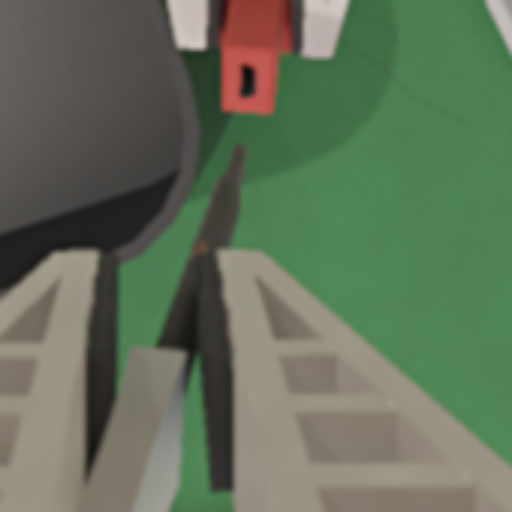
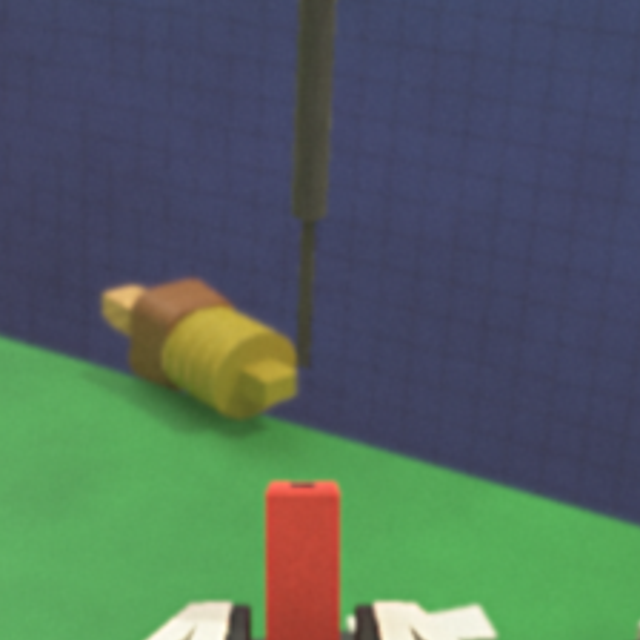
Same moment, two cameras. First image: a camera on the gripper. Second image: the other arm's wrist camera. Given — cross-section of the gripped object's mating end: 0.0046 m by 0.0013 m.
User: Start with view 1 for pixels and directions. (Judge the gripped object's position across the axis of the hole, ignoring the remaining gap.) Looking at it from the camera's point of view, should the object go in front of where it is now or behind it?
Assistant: front

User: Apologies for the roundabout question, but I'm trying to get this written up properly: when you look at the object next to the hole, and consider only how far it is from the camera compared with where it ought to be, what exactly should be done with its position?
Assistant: Move it closer to the camera

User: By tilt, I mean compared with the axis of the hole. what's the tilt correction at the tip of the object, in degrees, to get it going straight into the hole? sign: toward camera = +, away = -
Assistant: +20°

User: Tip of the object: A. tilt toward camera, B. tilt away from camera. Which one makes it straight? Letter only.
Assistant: A

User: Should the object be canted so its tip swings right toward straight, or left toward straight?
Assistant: Left

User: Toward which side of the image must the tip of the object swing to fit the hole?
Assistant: Left
